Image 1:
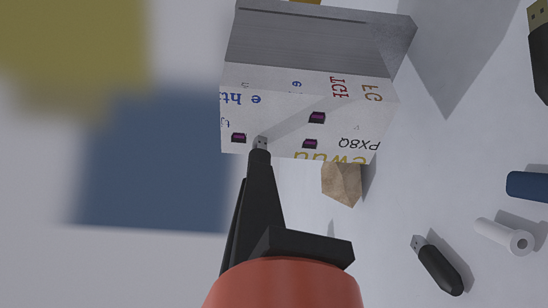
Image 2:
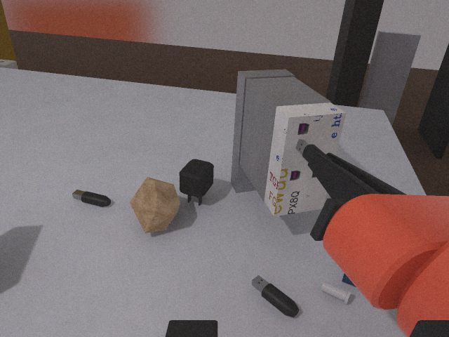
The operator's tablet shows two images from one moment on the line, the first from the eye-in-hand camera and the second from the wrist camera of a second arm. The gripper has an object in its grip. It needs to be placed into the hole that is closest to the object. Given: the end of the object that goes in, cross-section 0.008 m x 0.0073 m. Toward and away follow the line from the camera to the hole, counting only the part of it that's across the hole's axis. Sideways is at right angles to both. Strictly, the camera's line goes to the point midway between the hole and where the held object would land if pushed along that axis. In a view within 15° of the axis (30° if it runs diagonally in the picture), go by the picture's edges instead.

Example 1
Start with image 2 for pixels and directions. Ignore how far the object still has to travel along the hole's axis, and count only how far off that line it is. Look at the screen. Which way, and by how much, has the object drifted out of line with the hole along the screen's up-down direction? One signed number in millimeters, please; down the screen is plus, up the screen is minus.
+10 mm

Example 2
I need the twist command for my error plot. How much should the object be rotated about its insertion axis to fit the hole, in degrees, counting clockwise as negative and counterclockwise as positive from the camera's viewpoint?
14°

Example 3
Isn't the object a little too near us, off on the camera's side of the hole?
No
